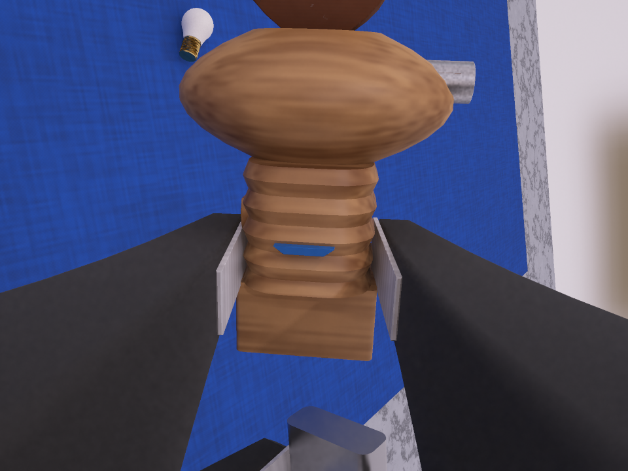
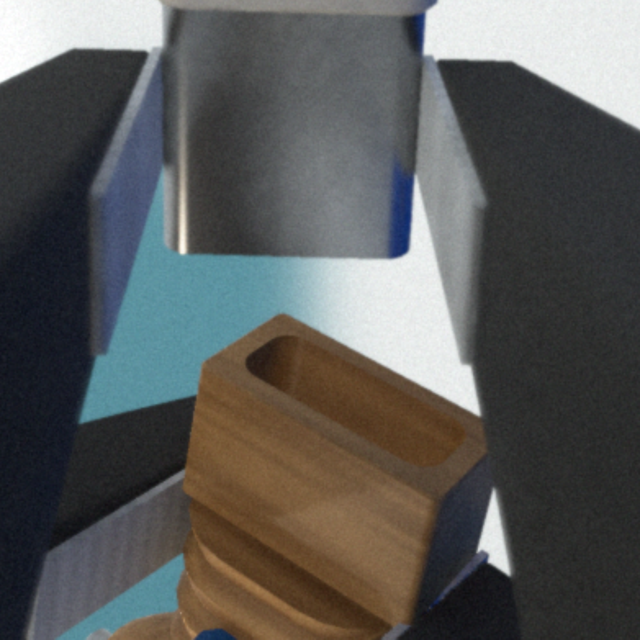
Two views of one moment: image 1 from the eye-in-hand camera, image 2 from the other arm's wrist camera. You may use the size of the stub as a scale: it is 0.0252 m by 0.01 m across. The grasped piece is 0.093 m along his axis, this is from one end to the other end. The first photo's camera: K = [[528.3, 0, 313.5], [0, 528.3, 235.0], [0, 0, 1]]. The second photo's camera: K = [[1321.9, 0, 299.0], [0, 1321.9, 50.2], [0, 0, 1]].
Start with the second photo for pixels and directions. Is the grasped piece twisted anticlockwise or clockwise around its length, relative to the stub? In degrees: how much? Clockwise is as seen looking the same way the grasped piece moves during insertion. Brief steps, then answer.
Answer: Across its leading end, its midline runs from (241, 335) to (477, 465)
Matched to the stub, that would run from (212, 377) to (492, 415)
So it's rolled about 35° anticlockwise
Final answer: 35° anticlockwise

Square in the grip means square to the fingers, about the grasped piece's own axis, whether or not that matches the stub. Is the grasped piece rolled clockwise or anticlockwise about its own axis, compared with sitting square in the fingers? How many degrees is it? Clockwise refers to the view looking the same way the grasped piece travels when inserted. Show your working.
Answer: Across its leading end, its midline runs from (241, 335) to (477, 465)
Square in the fingers, that would run from (248, 331) to (471, 470)
So it's rolled about 5° clockwise
Final answer: 5° clockwise

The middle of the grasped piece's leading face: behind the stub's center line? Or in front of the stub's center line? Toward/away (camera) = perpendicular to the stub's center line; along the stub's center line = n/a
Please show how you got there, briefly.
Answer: The second photo: leading end at (353, 397), stub at (287, 232)
The first photo: leading end at (306, 340), stub at (334, 428)
Let g be the gap along the axis, d the offset away from the second photo's camera, and s the offset to the right in the second photo
s ≈ 7.7 mm
In the second photo it looks 17.8 mm out along the axis: 0.87 g - 0.49 d + 0.02 s = 17.8
In the first photo it looks 20.4 mm out along the axis: 0.85 g + 0.42 d + 0.33 s = 20.4
Solving: g = 20.7 mm, d = 0.7 mm
Final answer: Behind

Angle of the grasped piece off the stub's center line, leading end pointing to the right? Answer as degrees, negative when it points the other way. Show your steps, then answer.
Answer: Leading end at (353, 397)
30 mm back along its center line: (309, 606)
If it were straight, that would be at (342, 607)
The difference has a component of 32.2 px to the left
At about 8.45 px/mm, that's 32.2 / 8.45 = 3.8 mm
Its rear end leans asin(3.8 / 30) = 7° that way, so its leading end points to the right
Final answer: 7

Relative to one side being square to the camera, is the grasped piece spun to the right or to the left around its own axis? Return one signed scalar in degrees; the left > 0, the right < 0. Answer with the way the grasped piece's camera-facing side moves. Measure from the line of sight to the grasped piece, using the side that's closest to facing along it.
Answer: 26

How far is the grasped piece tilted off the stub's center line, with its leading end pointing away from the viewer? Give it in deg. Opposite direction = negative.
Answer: 1

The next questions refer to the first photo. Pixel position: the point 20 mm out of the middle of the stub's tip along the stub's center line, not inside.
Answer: (330, 351)

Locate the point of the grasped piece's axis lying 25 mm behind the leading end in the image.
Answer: (309, 242)

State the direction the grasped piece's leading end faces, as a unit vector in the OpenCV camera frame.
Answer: [-0.04, 0.95, 0.29]

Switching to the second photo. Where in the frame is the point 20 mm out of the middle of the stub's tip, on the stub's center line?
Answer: (282, 392)

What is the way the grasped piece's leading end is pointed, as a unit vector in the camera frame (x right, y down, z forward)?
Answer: [0.16, -0.92, -0.36]

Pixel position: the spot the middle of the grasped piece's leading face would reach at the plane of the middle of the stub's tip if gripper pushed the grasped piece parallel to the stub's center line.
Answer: (362, 231)

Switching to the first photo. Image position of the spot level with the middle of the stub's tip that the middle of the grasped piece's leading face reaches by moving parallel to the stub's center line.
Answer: (311, 417)

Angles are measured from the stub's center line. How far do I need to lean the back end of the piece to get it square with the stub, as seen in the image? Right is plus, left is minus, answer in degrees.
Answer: -5°

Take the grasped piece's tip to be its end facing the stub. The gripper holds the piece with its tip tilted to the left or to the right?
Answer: The tip is tilted to the left.

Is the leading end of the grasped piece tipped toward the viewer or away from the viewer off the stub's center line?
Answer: Away

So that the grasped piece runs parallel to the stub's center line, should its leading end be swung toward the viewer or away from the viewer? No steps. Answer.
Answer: Toward
